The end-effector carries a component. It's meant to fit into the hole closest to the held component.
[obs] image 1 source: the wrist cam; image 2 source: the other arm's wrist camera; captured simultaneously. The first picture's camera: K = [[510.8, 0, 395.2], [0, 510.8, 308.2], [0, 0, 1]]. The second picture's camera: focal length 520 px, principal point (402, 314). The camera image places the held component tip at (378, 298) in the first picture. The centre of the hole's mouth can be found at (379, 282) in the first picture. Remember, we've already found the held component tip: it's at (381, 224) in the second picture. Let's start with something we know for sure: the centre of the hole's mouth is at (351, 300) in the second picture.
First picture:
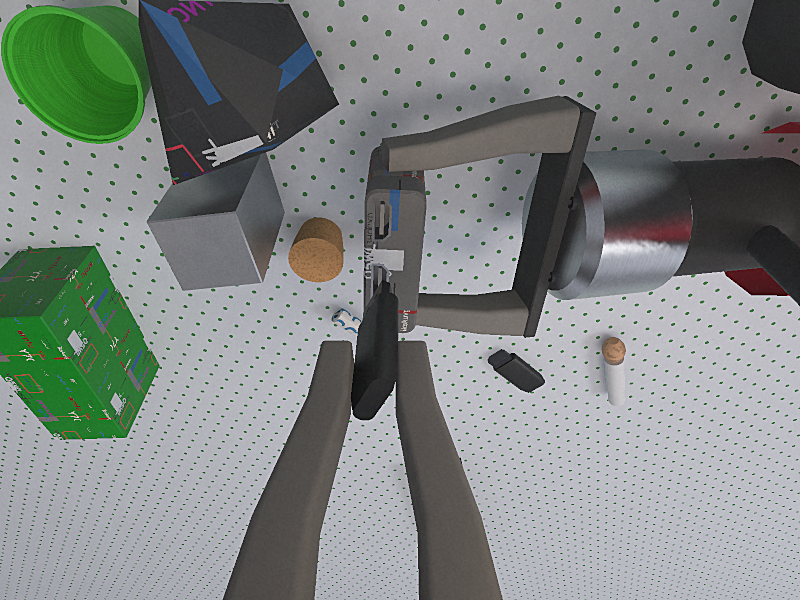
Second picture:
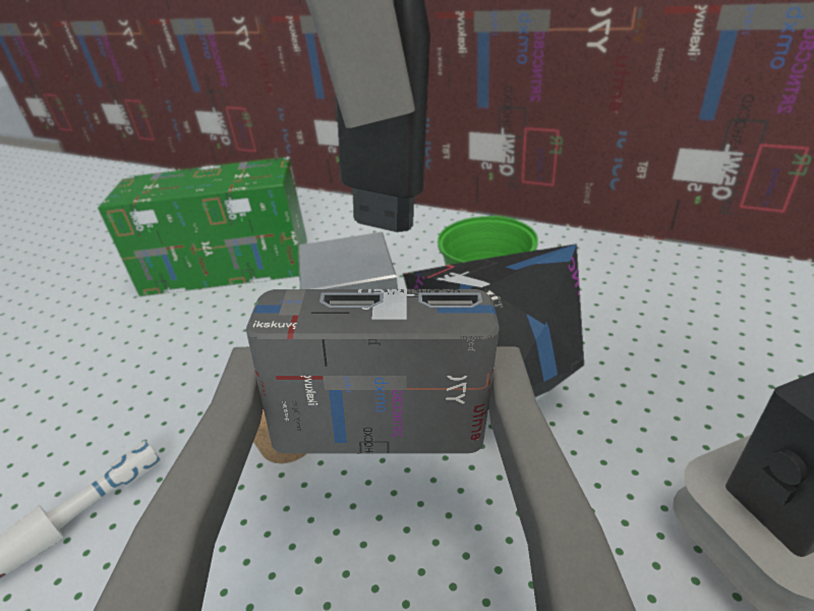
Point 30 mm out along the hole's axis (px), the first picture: (376, 335)
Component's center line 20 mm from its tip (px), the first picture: (376, 337)
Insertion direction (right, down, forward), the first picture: [0.01, -0.60, 0.80]
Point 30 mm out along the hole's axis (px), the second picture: (343, 186)
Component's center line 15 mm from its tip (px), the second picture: (381, 159)
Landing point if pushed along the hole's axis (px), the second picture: (383, 300)
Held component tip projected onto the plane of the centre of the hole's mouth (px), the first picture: (381, 263)

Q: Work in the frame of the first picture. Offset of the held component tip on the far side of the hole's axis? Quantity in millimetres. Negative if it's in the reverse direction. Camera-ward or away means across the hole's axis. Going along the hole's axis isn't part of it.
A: -8.0

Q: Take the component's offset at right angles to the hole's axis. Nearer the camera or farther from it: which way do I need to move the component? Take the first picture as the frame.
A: Farther from it.

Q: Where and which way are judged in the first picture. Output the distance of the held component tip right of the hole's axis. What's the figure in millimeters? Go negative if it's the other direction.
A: 0.0

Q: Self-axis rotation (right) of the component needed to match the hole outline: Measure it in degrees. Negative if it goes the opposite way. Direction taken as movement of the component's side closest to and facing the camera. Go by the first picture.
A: -24

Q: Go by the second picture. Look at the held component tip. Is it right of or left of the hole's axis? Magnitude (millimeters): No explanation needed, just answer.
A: 8.0 mm right

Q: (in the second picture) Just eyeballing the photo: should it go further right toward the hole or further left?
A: It should go further left.
